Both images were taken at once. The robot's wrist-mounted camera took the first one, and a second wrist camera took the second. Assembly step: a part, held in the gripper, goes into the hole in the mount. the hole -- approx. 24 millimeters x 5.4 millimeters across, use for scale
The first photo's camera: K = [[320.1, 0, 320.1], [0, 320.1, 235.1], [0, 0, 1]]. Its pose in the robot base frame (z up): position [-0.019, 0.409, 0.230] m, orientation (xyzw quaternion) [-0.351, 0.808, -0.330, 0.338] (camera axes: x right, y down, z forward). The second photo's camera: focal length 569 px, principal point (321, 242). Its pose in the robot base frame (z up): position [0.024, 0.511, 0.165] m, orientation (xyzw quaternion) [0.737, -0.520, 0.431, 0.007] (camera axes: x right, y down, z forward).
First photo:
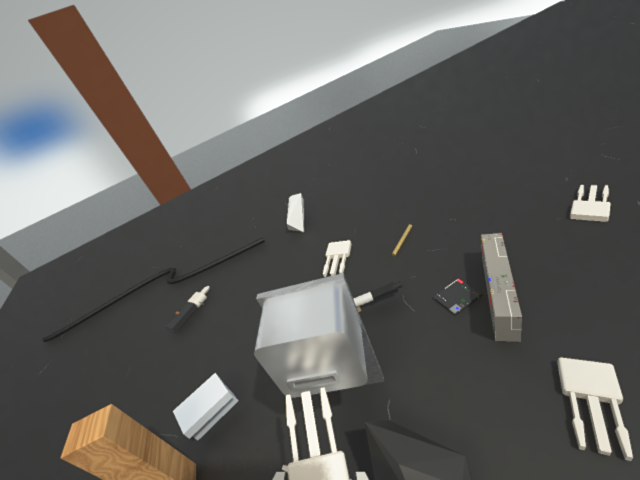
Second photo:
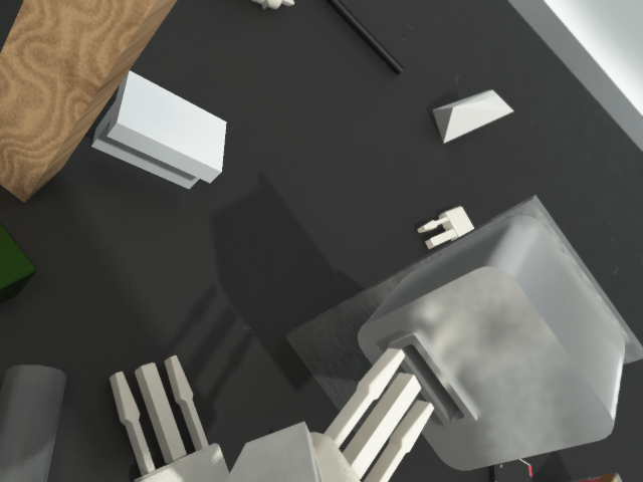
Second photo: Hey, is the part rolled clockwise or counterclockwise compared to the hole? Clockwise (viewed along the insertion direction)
clockwise

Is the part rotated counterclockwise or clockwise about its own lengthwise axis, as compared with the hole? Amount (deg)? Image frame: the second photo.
clockwise, 18.4°

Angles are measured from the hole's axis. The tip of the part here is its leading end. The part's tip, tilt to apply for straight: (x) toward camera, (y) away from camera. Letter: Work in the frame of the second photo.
y

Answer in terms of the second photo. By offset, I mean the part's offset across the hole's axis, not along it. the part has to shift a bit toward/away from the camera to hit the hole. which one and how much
away, 1.6 mm

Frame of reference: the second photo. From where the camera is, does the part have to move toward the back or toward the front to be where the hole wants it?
back

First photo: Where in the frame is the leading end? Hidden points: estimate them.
(305, 392)

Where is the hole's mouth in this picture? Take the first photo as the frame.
(313, 382)

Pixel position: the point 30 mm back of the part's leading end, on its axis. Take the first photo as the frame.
(315, 458)

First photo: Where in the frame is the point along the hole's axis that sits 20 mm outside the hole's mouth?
(313, 420)

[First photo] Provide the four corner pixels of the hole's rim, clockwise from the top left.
(291, 383), (333, 375), (336, 380), (295, 388)

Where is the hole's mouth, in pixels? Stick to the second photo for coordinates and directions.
(431, 383)

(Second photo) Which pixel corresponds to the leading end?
(411, 378)

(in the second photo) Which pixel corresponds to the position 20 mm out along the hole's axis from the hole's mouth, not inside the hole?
(402, 432)

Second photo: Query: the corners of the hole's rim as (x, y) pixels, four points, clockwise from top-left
(397, 350), (412, 343), (465, 417), (449, 422)

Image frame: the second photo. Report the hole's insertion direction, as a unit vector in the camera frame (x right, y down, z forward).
[0.49, -0.39, 0.78]

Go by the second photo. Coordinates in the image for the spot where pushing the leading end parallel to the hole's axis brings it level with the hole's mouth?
(417, 368)

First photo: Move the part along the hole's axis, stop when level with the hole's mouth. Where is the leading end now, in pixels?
(305, 384)
